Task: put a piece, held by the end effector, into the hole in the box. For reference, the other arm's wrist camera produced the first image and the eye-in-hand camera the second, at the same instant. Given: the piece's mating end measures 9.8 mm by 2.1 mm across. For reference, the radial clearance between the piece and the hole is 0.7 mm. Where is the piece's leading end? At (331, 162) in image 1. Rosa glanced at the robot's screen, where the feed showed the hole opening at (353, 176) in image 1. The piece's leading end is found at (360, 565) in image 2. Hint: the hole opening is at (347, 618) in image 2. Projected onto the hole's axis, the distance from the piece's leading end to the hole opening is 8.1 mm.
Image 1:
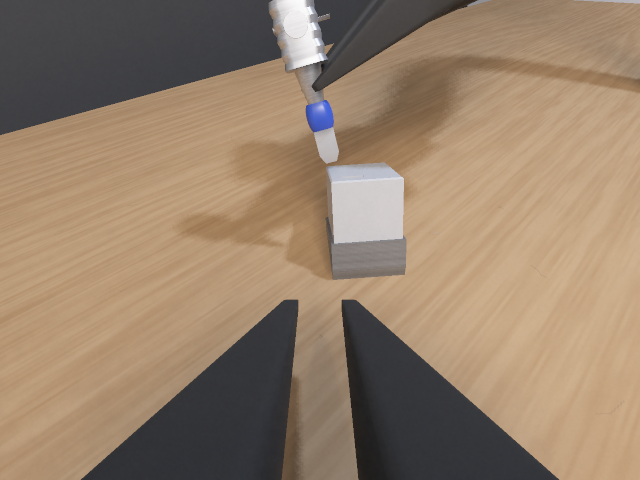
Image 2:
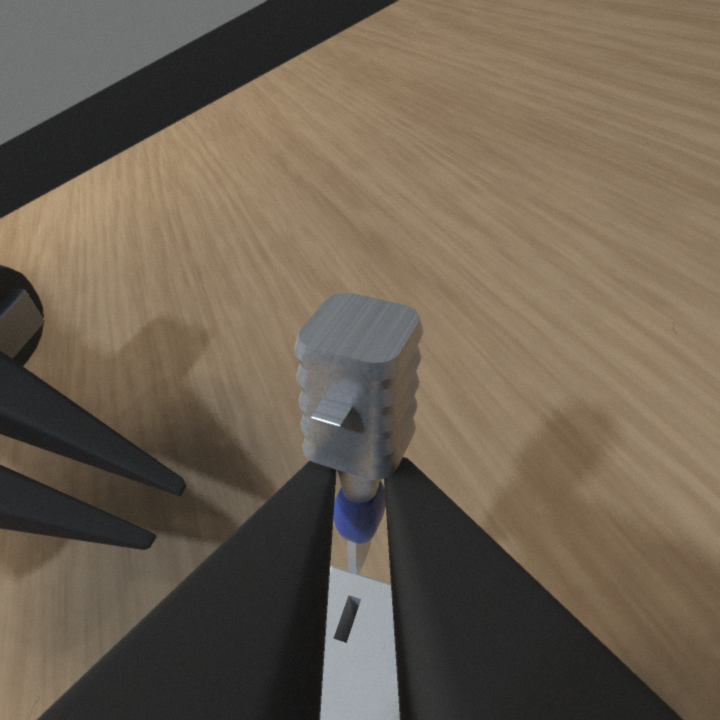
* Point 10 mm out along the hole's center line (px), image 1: (352, 156)
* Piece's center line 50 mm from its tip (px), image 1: (304, 55)
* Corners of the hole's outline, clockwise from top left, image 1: (341, 176), (363, 175), (364, 176), (342, 178)
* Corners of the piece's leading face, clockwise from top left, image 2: (362, 556), (366, 557), (357, 575), (353, 574)
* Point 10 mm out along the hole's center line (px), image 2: (343, 603)
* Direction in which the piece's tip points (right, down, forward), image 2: [0.00, 0.79, 0.62]
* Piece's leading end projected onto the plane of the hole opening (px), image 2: (362, 578)
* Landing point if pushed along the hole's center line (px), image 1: (332, 177)
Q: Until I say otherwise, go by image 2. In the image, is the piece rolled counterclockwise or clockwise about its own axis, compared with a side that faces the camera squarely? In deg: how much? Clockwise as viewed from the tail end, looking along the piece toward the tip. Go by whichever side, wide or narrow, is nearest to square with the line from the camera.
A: Clockwise, 23 deg
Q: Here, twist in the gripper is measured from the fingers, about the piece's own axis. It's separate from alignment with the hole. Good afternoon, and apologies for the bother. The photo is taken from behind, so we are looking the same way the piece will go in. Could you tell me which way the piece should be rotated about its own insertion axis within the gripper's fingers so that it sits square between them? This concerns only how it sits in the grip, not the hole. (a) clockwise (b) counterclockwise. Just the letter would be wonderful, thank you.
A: b
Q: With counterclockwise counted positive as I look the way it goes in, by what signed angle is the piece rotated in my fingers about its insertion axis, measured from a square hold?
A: -23°
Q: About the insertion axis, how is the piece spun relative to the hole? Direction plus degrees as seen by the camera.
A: CW 3°
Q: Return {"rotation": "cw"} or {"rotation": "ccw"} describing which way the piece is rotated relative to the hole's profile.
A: {"rotation": "cw"}
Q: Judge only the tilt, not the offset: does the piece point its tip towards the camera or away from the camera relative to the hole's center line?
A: Towards
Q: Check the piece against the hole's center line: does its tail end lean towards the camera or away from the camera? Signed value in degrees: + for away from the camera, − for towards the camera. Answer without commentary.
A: 9
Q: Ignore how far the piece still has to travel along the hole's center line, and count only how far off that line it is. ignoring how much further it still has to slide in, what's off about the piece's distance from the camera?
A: it's too far
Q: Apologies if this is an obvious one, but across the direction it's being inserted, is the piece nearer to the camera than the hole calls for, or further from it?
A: further
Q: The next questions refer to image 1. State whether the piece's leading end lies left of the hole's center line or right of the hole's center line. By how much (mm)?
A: Left, 10.6 mm
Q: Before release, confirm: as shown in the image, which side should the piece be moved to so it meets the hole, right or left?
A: Right
